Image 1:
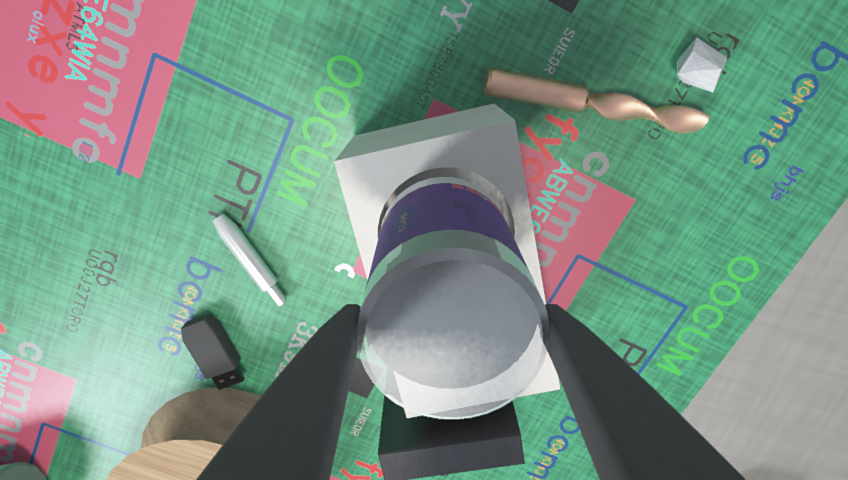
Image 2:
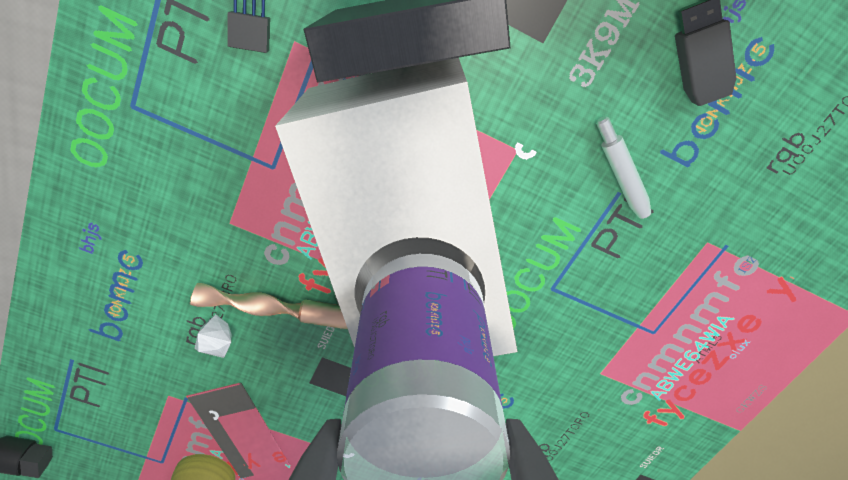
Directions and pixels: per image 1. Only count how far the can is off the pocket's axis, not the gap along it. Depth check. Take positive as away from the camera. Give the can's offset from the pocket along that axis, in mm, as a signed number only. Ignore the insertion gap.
-0.8
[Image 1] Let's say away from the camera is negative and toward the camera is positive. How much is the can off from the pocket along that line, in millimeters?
+0.8 mm
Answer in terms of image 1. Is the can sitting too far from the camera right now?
No
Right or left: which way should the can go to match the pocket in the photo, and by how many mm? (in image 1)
Right, 1.0 mm
